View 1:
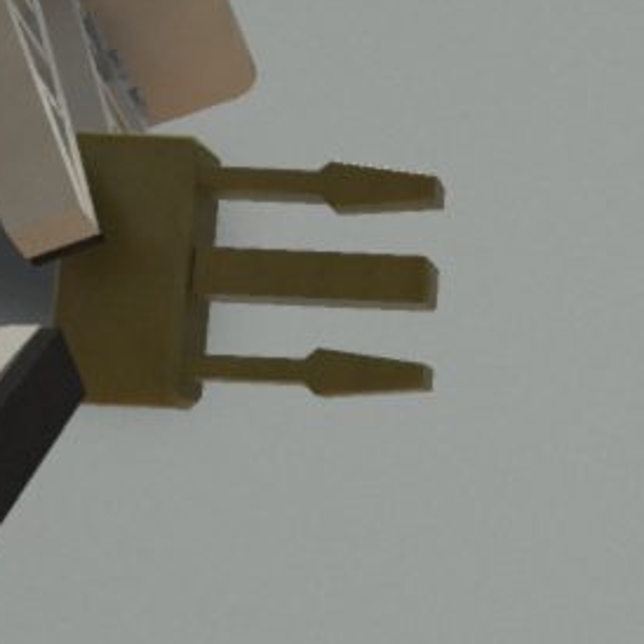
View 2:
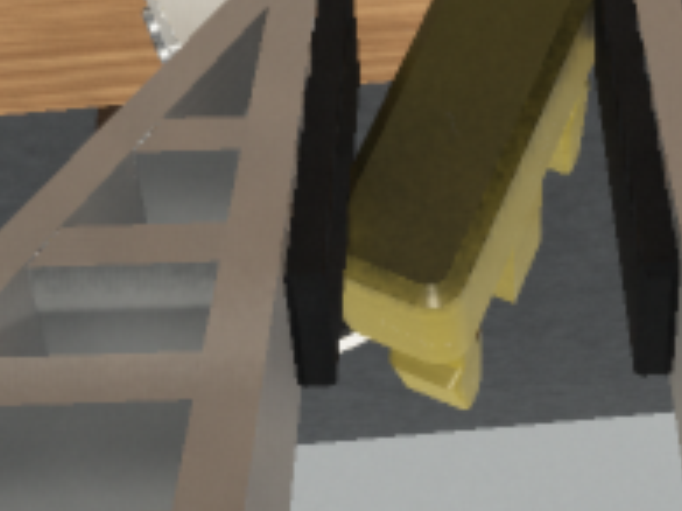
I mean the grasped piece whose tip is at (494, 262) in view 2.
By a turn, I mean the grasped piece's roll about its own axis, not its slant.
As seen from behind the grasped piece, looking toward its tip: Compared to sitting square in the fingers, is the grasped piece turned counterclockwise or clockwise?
clockwise
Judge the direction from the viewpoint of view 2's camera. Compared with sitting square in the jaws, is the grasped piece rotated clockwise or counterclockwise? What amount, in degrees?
clockwise, 24°
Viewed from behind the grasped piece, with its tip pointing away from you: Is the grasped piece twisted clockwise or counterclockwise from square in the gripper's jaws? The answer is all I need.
clockwise
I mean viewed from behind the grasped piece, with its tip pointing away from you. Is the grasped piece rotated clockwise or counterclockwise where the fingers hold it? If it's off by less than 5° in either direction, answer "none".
clockwise
